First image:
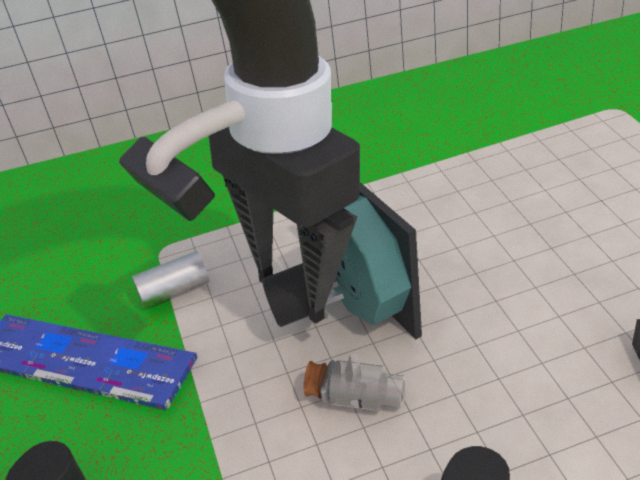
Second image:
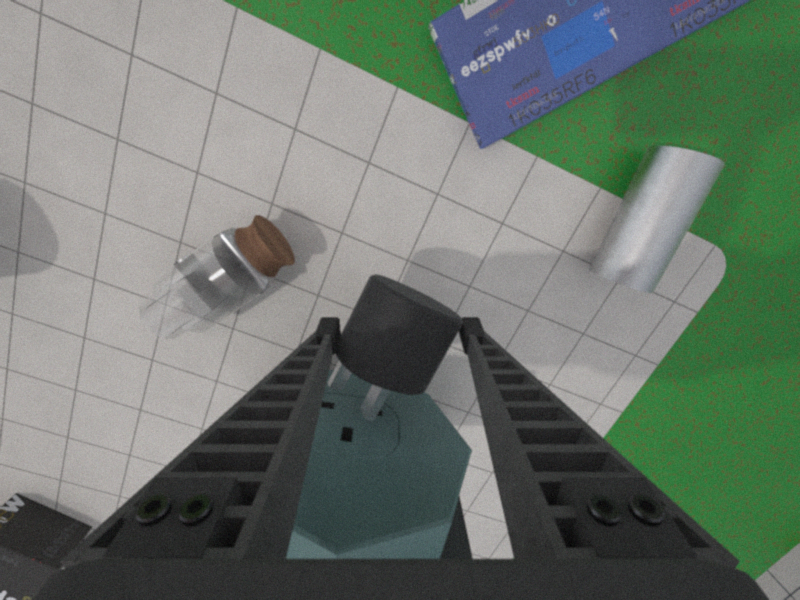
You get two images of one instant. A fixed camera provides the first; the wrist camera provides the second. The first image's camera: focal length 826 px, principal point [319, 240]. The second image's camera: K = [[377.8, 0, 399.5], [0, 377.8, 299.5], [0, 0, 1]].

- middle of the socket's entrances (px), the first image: [344, 271]
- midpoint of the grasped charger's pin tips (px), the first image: [336, 277]
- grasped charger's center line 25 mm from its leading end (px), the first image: [306, 289]
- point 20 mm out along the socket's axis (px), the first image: [321, 283]
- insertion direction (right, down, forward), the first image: [0.85, -0.42, 0.32]
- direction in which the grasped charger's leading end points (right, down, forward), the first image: [0.93, -0.36, 0.02]
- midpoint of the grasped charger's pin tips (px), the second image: [361, 405]
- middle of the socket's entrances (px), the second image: [348, 422]
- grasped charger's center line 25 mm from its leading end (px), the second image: [386, 356]
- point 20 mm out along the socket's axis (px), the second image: [356, 382]
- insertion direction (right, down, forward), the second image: [-0.19, 0.92, 0.34]
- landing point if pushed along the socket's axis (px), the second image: [359, 414]
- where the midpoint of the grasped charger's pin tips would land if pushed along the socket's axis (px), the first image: [341, 274]
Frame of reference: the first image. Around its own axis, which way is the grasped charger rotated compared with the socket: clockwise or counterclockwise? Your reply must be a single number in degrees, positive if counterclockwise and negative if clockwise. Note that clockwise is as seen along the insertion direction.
+19
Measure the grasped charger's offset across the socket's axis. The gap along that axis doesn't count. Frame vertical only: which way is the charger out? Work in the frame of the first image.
Toward the bottom
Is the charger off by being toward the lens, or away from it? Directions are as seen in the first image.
Away from the lens, 7 mm.
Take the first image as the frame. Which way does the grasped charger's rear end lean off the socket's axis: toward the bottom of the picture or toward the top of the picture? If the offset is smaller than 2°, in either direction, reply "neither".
up
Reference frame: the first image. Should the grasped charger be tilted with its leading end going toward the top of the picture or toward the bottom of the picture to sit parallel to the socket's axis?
up
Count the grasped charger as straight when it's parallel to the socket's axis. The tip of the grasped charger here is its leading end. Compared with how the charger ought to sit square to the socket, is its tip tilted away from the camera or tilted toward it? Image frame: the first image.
Toward it
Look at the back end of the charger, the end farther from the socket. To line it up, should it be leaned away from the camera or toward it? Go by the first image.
Toward it
